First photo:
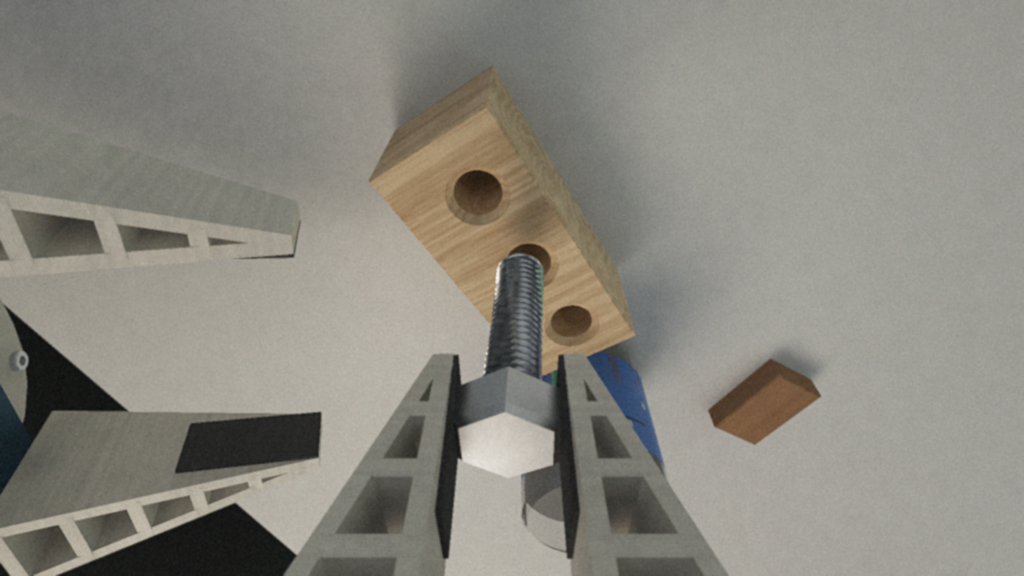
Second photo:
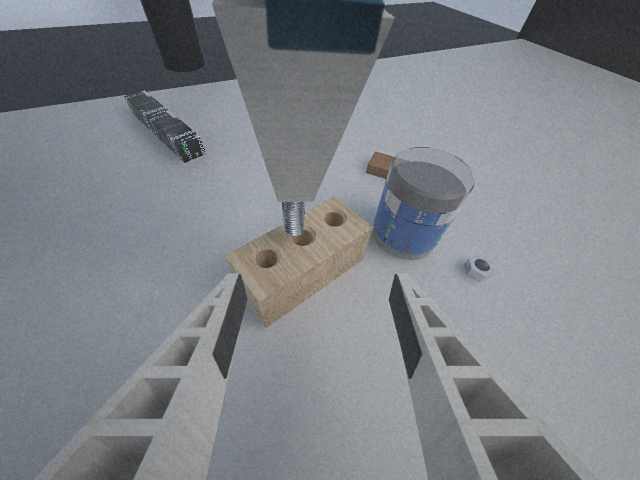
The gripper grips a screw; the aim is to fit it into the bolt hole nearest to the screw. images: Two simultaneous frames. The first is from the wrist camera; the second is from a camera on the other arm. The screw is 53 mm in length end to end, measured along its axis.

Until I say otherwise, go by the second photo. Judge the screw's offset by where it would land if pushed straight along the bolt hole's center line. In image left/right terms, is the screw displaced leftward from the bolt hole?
Yes
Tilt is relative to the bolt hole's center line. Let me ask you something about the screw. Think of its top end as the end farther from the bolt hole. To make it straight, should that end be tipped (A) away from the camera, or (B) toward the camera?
A
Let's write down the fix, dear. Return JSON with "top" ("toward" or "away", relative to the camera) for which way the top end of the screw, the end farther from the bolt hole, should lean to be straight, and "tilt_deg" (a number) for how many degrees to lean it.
{"top": "away", "tilt_deg": 3}
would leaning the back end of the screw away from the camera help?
yes
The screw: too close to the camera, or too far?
Too close
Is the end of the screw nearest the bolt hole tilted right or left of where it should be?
left
